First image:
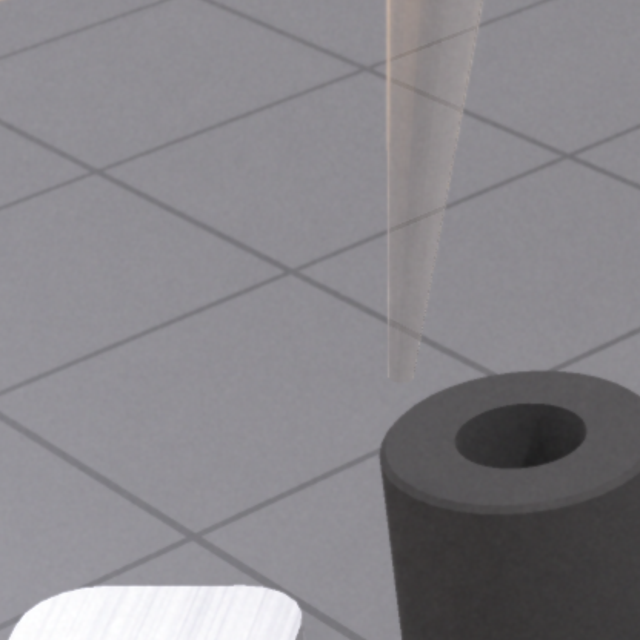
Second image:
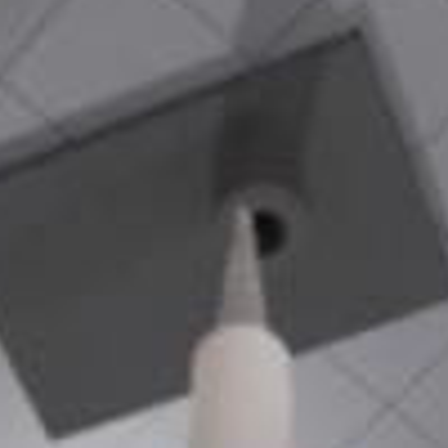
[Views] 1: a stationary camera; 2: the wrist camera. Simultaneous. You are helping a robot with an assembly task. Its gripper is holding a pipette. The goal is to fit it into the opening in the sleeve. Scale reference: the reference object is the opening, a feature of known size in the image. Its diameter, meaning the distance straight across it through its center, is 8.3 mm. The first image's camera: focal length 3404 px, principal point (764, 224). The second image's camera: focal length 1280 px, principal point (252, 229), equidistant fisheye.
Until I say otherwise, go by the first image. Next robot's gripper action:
Tilt the pipette's tail end 10 degrees to the left and 3 degrees further from the camera, pivoting on its tip. Move the pipette 7.0 mm to the right and 1.6 mm further from the camera. Then slide it straight in.
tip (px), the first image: (400, 376)
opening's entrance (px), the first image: (520, 435)
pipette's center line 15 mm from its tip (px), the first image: (420, 160)
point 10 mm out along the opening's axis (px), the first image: (506, 294)
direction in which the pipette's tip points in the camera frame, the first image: [-0.13, 0.88, 0.46]
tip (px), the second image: (243, 209)
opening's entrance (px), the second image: (262, 234)
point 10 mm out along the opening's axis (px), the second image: (263, 255)
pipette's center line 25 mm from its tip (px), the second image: (242, 295)
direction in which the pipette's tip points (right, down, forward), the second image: [0.00, -0.51, 0.86]
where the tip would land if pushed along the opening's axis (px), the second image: (243, 197)
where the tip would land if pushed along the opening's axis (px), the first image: (410, 460)
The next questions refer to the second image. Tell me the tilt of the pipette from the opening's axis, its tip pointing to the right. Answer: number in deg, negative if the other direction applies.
1
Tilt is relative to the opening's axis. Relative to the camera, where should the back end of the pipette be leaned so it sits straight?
Toward the camera
